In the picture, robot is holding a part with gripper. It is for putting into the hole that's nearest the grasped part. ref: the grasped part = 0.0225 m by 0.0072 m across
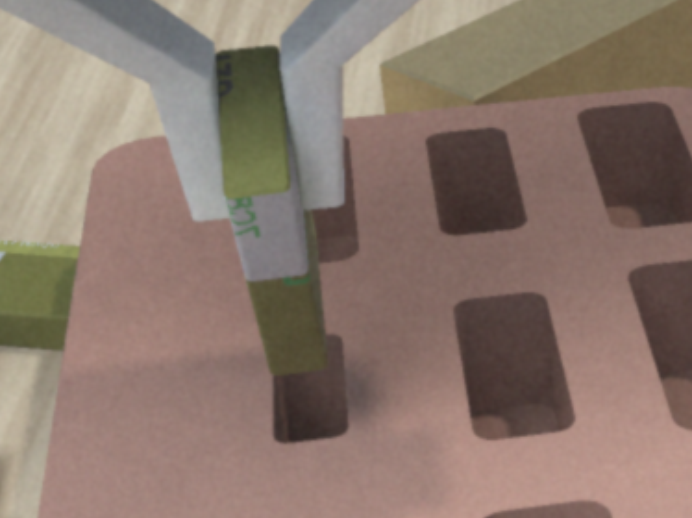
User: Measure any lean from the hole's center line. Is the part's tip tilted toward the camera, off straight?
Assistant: No.
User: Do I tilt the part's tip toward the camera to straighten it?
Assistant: Yes.
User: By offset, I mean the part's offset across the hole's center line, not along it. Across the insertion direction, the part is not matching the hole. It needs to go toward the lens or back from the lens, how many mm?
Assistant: Back from the lens, 4 mm.
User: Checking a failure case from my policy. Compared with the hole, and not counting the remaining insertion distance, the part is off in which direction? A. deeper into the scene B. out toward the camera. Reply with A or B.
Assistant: B
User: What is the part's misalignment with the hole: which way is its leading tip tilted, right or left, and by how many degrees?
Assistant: Right, 2 degrees
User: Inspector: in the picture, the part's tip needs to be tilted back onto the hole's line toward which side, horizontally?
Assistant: Left
